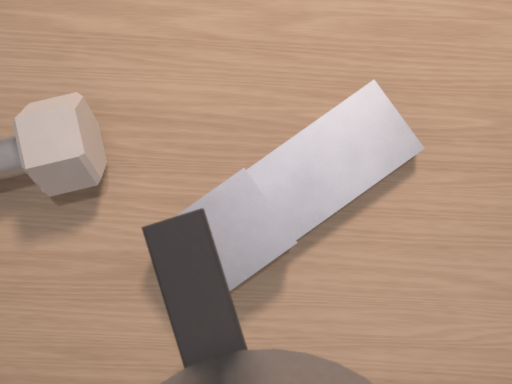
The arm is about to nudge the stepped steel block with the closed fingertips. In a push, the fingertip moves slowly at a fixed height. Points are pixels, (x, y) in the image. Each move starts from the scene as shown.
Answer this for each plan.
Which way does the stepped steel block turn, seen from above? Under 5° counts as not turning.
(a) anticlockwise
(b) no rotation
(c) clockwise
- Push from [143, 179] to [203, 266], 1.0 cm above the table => a
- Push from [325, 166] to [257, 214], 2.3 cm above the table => b
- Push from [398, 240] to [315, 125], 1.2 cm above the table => a
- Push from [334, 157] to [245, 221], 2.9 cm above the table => b
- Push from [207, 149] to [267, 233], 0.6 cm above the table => a
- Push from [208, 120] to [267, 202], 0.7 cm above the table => b
